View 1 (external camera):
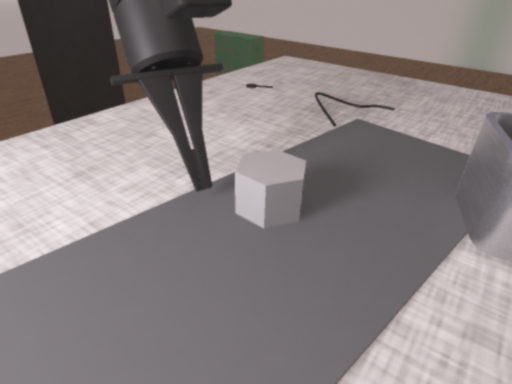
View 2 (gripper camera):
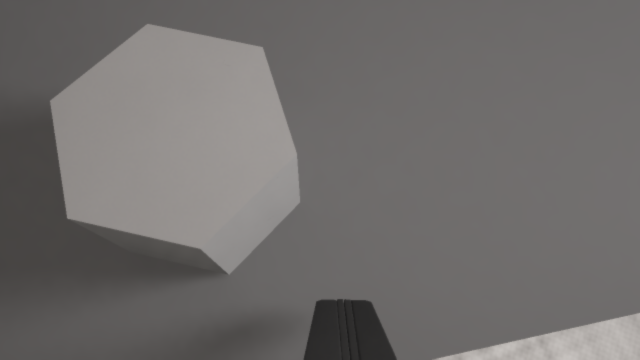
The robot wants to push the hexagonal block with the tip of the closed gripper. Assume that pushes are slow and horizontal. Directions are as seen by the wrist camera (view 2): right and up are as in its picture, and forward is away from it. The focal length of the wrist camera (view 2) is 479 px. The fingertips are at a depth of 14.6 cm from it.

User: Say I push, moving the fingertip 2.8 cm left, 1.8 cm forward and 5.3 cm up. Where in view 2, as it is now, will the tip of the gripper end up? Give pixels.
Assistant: (258, 136)

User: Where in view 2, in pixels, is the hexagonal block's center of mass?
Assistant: (191, 158)

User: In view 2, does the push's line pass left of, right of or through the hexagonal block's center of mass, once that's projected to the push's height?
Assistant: Right of it

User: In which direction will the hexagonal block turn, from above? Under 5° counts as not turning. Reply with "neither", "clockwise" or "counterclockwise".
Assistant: counterclockwise
